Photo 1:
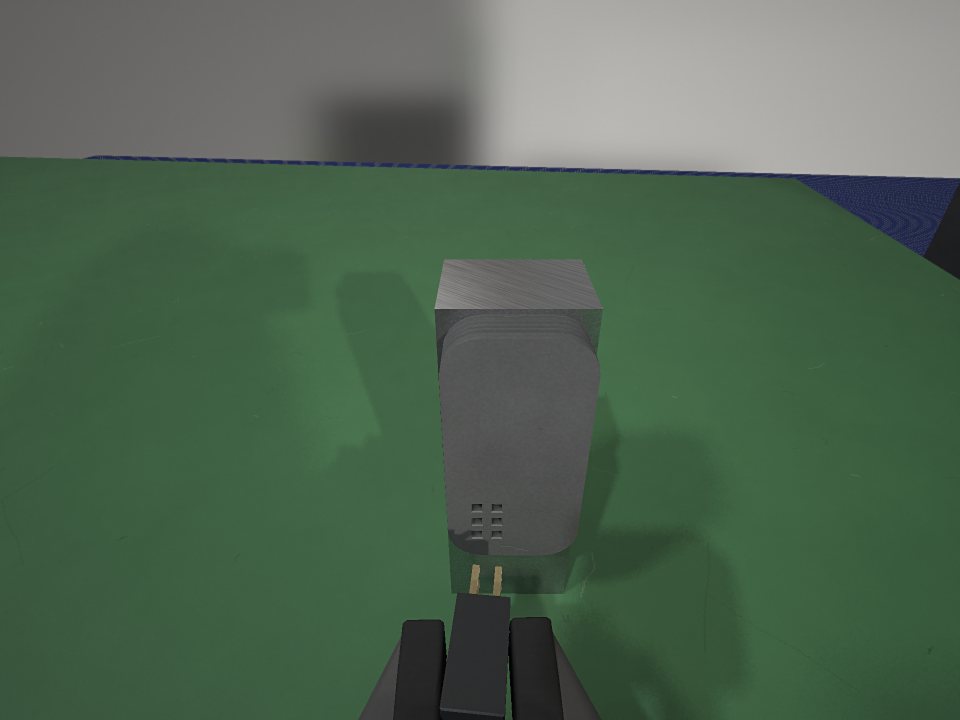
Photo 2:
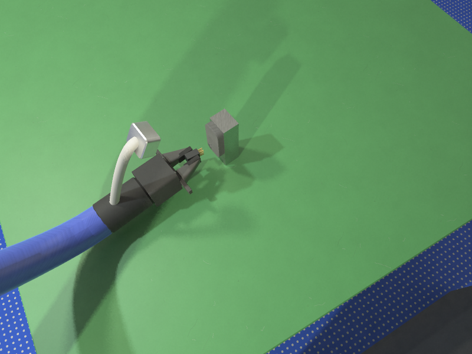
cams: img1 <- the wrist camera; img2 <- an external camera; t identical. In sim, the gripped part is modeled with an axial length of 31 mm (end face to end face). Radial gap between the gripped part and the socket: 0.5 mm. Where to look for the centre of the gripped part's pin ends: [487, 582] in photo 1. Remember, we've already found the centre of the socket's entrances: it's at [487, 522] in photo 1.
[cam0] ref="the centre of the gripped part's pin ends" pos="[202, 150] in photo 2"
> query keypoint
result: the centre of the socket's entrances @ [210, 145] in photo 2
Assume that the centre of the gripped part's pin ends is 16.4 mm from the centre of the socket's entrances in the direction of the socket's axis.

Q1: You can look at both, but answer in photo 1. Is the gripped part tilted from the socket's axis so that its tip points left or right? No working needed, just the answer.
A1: Right
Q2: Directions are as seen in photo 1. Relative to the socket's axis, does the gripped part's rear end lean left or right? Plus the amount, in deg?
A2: 5 degrees left
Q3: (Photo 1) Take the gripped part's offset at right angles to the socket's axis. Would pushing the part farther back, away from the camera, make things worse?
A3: Yes
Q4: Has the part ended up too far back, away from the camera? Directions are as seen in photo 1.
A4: Yes
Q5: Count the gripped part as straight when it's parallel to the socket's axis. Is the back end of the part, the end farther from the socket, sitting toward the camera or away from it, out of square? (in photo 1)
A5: Toward the camera
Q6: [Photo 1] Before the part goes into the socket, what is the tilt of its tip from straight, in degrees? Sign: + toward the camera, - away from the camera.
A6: -3°
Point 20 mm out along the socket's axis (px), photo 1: [487, 594]
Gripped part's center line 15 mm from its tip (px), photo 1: [481, 646]
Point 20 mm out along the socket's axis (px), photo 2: [201, 151]
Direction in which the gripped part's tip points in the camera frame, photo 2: [0.84, -0.46, 0.28]
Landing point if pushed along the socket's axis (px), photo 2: [210, 145]
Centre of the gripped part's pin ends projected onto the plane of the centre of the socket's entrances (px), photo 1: [487, 524]
